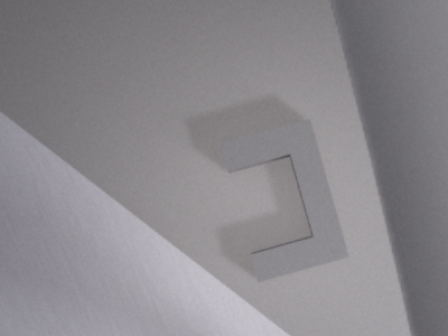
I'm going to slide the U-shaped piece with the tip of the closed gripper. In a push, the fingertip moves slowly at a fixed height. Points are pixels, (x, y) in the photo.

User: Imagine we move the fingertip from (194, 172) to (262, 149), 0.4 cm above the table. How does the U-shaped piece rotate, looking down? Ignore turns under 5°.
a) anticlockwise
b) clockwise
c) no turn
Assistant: b
